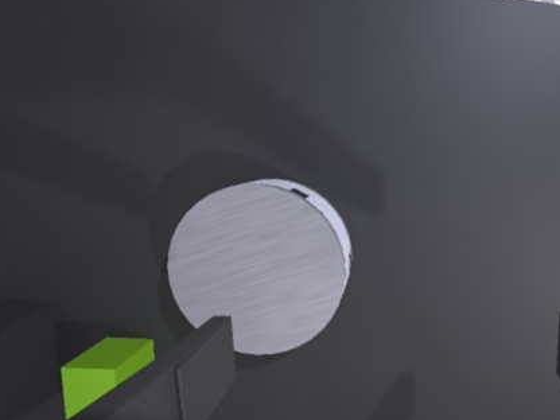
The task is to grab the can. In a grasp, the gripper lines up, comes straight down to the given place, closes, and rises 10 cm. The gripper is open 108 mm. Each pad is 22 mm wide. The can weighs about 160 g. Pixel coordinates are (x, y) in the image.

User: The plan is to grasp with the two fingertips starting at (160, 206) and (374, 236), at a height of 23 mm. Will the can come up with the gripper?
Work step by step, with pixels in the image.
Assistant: Way in: clear.
The fingers overlap it by 12 mm from their tips.
Width at the pads: 80 mm
Once gripped, the pads press on it about 20° from head-on.
Weight: about 160 g
Center of mass: (267, 262), 23 mm horizontally from the middle of where it's gripped
The pads can hold that.
Answer: Yes
